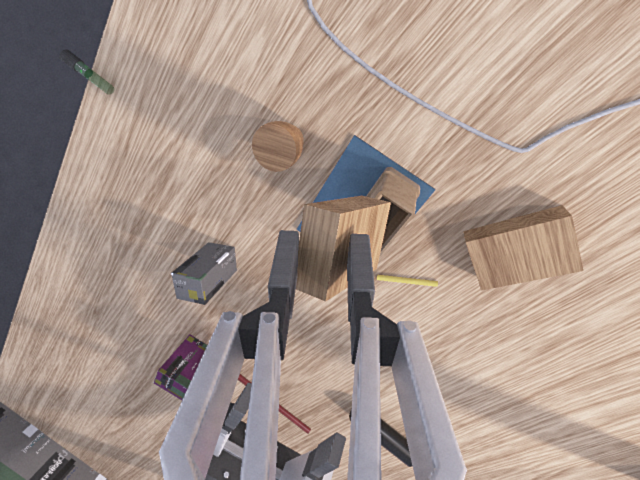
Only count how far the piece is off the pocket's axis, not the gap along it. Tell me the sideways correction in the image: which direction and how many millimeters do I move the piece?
Right, 4 mm

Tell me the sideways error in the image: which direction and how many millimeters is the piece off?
Left, 4 mm

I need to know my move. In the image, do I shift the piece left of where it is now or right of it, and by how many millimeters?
Right of it, 4 mm

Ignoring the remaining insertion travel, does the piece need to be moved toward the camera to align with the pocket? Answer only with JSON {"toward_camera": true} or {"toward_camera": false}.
{"toward_camera": false}

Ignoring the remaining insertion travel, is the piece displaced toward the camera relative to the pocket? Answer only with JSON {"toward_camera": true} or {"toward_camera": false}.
{"toward_camera": true}

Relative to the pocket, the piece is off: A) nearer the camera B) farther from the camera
A

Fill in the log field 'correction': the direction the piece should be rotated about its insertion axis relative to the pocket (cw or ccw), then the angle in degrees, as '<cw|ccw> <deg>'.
cw 26.4

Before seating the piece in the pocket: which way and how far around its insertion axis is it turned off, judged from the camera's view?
counterclockwise 26.4°

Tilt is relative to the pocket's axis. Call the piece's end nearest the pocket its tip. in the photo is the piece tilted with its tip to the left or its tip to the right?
right

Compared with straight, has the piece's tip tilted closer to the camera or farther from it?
Farther from the camera.
